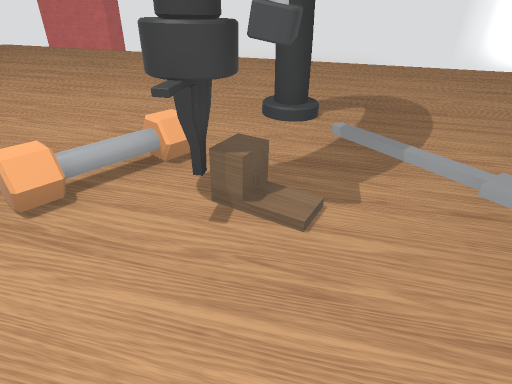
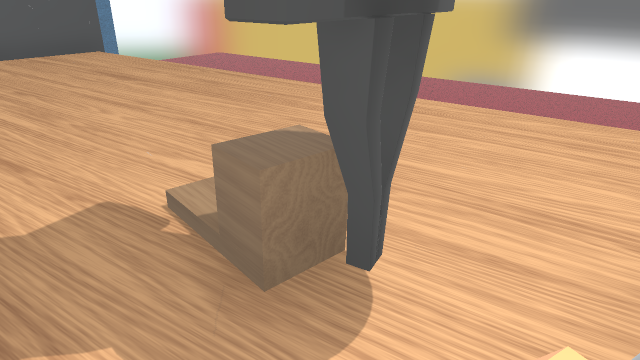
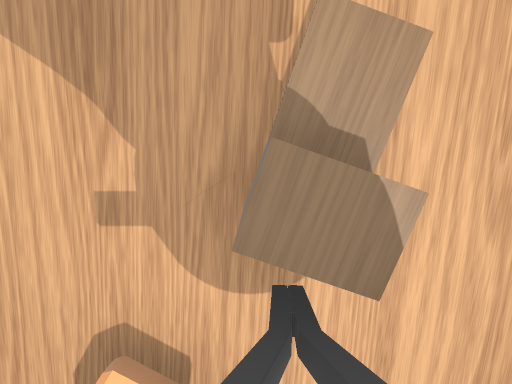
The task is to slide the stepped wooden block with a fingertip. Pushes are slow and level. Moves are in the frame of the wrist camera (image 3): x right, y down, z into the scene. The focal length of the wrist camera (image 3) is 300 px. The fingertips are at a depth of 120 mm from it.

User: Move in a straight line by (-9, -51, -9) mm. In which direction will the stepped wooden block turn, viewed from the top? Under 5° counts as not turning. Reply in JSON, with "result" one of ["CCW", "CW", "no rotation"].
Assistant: {"result": "CW"}
